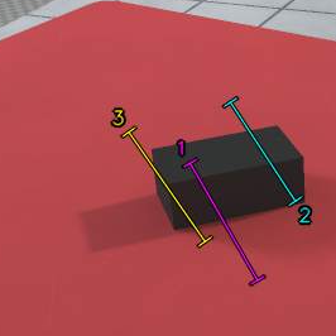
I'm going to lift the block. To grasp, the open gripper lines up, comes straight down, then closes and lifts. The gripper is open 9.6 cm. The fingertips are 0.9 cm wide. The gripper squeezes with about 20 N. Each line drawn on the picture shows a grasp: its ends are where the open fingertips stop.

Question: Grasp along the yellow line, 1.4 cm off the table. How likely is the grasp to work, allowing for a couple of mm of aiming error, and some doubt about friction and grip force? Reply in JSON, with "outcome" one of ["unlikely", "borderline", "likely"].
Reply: {"outcome": "likely"}
